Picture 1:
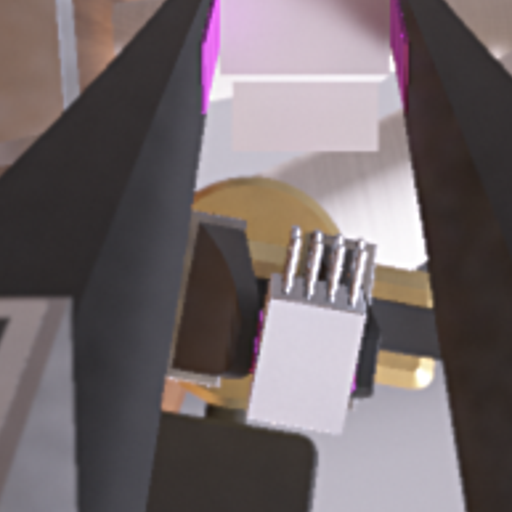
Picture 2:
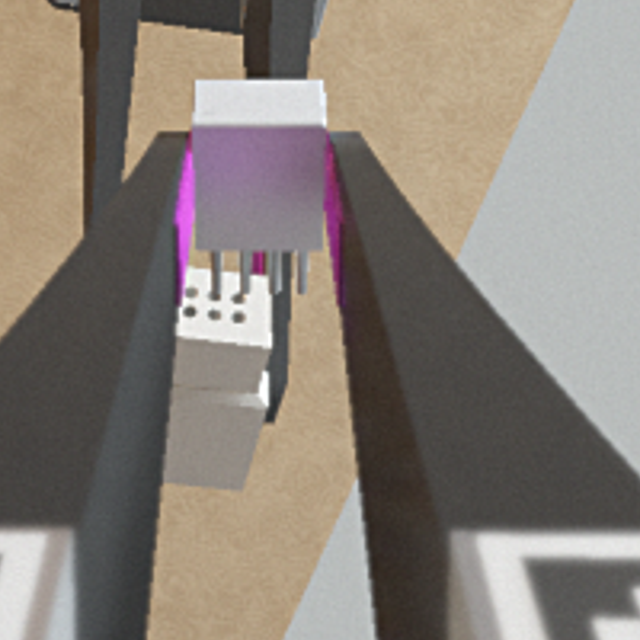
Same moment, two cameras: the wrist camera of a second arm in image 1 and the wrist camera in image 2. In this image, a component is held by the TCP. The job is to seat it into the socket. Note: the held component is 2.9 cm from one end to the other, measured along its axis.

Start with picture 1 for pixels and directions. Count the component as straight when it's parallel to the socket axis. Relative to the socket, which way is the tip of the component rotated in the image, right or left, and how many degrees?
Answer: Right, 11 degrees
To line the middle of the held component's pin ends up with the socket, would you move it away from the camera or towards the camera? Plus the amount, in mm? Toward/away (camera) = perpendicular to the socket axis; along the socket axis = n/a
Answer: 15.7 mm towards
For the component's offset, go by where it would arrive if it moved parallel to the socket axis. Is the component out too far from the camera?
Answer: Yes
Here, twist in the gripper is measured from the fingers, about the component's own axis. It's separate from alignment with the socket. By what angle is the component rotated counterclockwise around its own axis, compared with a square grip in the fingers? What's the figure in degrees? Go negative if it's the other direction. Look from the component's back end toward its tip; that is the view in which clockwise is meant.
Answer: 0
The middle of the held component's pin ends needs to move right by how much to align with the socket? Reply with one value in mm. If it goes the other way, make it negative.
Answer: -3.6
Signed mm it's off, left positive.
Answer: -3.6 mm
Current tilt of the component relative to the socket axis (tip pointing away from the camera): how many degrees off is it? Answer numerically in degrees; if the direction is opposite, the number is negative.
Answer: 0
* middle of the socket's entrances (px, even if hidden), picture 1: (305, 134)
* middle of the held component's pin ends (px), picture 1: (329, 238)
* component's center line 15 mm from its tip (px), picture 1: (310, 328)
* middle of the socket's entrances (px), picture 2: (201, 303)
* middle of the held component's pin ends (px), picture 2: (259, 280)
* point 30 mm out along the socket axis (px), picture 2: (239, 147)
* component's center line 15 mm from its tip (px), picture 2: (258, 192)
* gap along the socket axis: 22.7 mm
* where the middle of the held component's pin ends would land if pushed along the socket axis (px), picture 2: (227, 397)
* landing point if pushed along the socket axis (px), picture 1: (329, 97)
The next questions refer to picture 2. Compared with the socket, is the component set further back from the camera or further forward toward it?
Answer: Further forward
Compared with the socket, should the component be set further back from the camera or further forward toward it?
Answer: Further back
